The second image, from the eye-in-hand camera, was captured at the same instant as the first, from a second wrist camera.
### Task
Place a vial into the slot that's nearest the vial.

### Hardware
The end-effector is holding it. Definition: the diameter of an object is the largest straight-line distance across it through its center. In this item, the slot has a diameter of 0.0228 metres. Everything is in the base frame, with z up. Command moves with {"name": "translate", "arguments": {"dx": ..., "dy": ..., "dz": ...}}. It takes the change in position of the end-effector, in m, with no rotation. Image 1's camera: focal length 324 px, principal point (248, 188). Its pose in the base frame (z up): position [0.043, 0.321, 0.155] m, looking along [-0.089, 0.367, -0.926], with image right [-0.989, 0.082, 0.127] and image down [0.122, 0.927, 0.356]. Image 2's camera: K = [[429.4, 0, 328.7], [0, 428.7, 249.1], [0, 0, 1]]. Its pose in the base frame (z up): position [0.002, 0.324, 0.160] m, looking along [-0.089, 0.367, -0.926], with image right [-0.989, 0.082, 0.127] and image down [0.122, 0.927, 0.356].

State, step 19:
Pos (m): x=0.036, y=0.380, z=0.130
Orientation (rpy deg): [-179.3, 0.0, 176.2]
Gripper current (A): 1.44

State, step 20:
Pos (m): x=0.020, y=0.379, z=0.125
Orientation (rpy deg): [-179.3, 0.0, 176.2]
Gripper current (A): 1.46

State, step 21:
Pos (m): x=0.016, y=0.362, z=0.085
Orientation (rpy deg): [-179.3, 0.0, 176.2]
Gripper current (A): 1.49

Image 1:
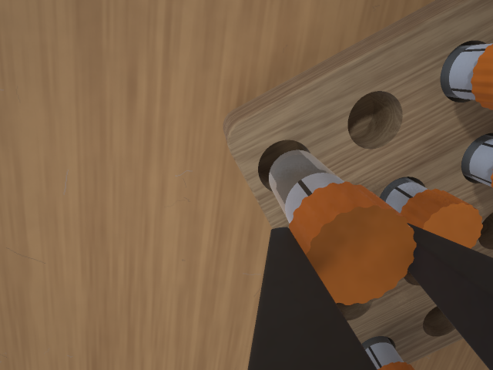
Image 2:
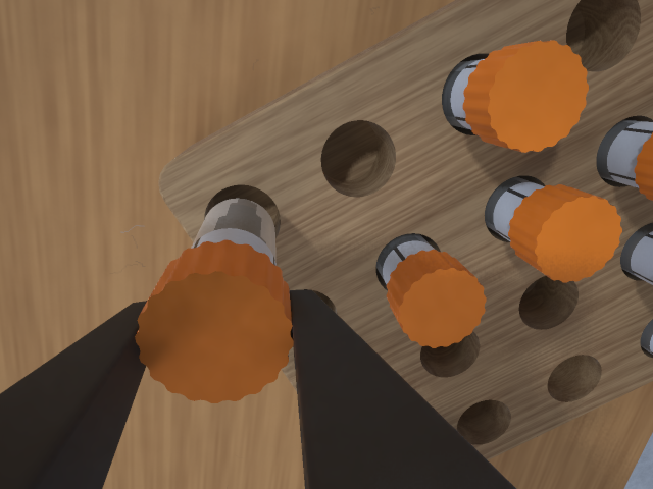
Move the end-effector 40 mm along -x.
{"name": "translate", "arguments": {"dx": -0.040, "dy": 0.000, "dz": 0.000}}
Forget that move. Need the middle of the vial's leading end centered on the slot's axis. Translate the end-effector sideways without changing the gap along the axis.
{"name": "translate", "arguments": {"dx": 0.000, "dy": 0.001, "dz": 0.000}}
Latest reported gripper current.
1.49 A
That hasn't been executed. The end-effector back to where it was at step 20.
{"name": "translate", "arguments": {"dx": 0.004, "dy": 0.017, "dz": 0.040}}
